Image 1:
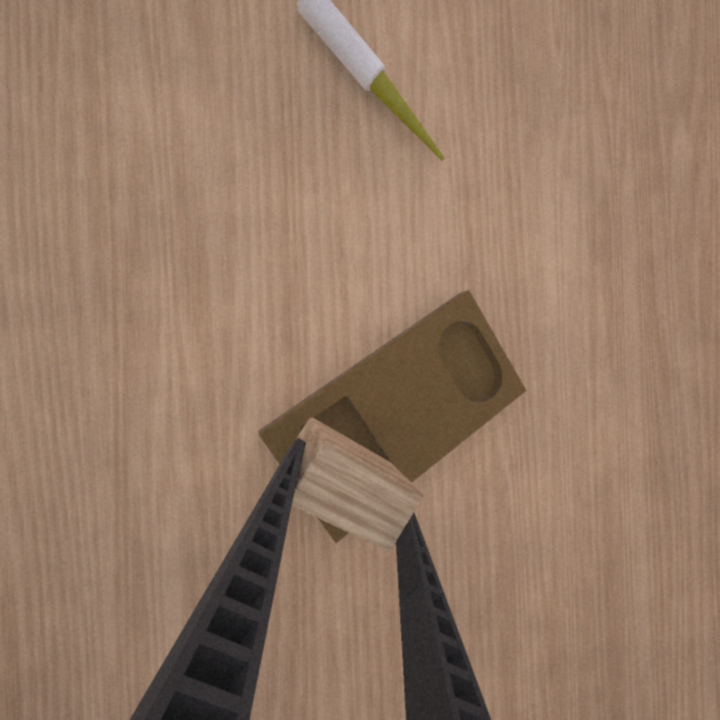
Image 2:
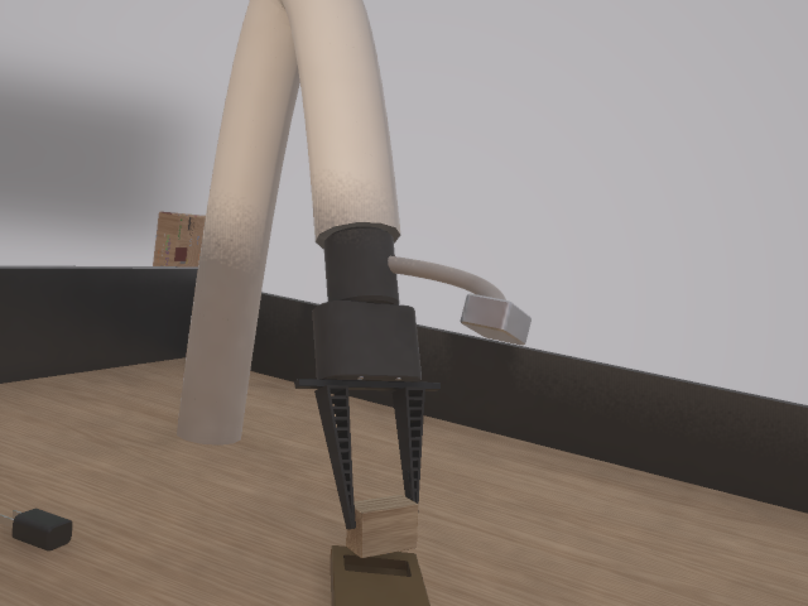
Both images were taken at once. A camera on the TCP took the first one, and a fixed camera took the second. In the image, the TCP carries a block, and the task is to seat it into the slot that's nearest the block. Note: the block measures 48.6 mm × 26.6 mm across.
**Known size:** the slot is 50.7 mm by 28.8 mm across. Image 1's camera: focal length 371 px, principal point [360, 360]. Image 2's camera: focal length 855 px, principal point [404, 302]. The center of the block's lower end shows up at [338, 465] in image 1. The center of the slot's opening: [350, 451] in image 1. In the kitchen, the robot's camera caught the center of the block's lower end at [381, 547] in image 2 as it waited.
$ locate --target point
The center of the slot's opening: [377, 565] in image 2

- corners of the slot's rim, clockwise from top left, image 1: [298, 428], [346, 394], [399, 474], [354, 509]
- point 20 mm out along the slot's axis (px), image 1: [361, 462]
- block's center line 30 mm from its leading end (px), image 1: [356, 493]
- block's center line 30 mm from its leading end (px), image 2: [382, 509]
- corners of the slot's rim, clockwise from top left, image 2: [343, 554], [408, 561], [412, 577], [344, 570]
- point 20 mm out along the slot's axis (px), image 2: [380, 540]
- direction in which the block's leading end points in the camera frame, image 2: [-0.04, 0.99, 0.09]
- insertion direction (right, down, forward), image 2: [-0.15, 0.98, 0.11]
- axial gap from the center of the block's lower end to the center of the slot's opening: 0.0110 m
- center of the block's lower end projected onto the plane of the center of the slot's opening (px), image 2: [379, 561]
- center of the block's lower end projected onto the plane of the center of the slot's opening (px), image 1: [333, 459]
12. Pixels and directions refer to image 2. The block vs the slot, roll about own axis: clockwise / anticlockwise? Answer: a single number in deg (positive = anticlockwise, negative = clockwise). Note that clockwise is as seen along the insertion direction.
24
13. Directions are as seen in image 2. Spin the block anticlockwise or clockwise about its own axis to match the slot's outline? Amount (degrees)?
clockwise, 24°
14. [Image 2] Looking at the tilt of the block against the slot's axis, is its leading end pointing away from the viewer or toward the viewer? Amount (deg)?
toward, 1°
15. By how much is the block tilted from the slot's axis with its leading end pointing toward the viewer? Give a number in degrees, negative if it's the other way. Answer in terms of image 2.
1
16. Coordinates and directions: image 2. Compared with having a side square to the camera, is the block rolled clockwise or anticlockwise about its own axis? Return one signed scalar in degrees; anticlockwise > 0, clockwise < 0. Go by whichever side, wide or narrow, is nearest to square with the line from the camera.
30
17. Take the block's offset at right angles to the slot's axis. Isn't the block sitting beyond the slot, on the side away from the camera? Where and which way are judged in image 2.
Yes
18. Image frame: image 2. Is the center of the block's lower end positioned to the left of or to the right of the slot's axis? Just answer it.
right
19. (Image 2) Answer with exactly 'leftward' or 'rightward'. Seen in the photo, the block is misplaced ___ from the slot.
rightward
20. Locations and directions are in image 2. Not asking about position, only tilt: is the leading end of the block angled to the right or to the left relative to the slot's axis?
right
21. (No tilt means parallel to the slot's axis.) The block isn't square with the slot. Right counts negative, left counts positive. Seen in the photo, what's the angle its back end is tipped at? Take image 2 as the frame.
6°
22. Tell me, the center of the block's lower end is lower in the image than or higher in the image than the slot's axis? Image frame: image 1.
lower
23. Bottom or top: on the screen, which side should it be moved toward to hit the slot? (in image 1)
top
